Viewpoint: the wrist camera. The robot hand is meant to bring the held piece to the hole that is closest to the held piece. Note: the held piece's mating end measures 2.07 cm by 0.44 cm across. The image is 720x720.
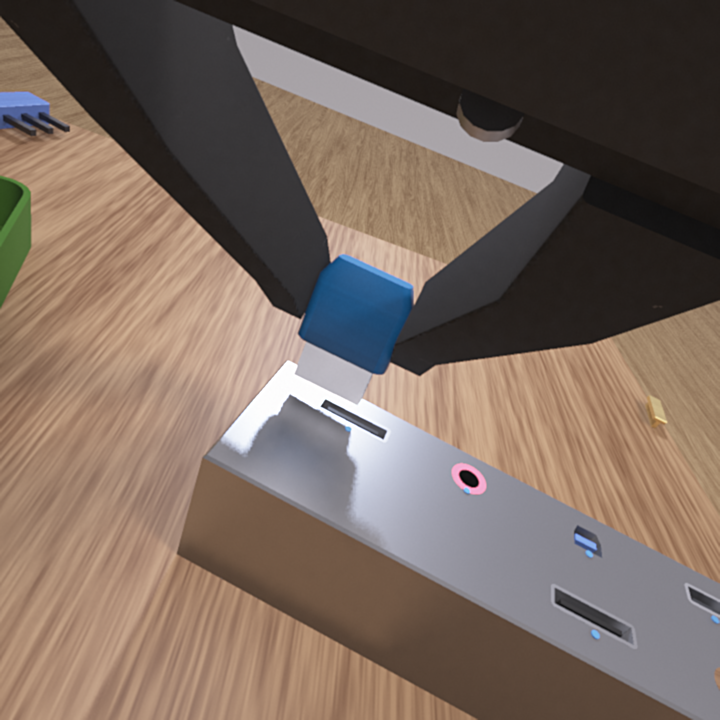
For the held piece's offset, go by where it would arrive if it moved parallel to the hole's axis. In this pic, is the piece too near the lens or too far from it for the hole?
Too far
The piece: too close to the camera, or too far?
Too far
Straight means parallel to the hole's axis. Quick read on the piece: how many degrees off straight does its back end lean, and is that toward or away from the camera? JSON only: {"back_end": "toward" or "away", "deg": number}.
{"back_end": "away", "deg": 14.5}
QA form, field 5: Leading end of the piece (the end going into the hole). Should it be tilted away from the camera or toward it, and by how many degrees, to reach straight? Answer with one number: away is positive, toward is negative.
14.5°
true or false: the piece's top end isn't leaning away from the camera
false
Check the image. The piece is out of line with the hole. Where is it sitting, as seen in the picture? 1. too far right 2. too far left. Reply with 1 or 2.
2
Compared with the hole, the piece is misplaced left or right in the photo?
Left
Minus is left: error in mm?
-10.8 mm
